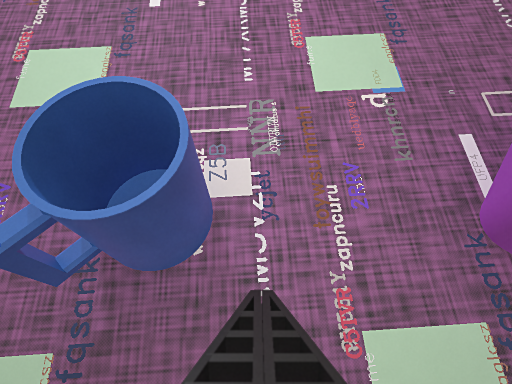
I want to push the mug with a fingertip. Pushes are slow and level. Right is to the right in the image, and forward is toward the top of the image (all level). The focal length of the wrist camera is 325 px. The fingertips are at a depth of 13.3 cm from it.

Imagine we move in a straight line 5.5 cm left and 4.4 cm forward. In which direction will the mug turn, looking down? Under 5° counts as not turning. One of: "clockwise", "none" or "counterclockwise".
none

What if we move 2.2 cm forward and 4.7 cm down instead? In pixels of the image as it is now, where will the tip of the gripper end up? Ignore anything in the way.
(260, 272)

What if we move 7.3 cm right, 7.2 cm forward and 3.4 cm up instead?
(438, 106)

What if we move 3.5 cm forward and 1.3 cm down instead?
(260, 230)

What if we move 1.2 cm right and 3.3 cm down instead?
(285, 310)
